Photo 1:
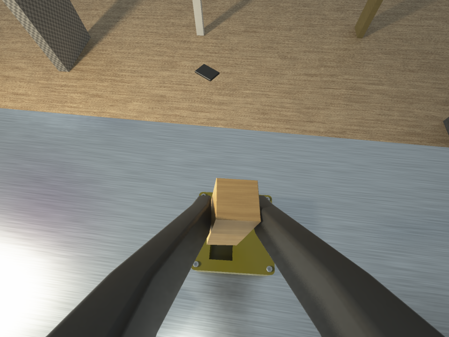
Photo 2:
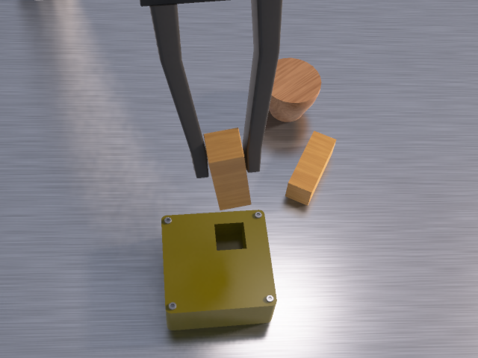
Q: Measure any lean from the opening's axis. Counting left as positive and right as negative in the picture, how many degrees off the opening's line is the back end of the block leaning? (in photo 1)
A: -9°
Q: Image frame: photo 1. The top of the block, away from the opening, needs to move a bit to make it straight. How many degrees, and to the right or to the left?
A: 9° to the left
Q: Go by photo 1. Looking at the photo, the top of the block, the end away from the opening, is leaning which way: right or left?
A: right
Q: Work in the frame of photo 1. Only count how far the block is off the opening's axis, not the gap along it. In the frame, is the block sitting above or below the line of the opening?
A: Above
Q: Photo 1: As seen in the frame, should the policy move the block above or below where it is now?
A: Below
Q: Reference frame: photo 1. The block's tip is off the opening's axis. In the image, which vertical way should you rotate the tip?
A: Up
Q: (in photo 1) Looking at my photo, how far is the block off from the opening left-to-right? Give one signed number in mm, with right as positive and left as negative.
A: +2.2 mm
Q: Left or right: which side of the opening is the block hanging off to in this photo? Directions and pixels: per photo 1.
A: right
